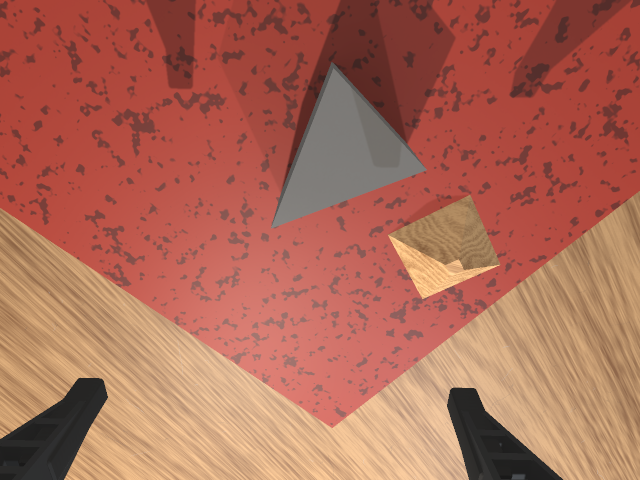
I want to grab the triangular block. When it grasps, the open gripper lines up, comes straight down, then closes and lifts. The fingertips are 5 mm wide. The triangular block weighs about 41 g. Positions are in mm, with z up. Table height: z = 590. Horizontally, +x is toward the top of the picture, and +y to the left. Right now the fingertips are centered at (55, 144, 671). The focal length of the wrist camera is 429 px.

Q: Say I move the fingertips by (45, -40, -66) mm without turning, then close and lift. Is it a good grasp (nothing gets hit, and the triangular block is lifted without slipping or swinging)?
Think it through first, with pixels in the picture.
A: Open fingertips: (260, 179) and (522, 185)
Their height above the table: 15 mm
Way in: clear.
The fingers overlap it by 23 mm from their tips.
Width at the pads: 20 mm
Once gripped, the pads press on it about 25° from head-on.
Weight: about 41 g
Center of mass: (340, 146), 16 mm horizontally from the middle of where it's gripped
The pads can hold that.
Answer: Yes
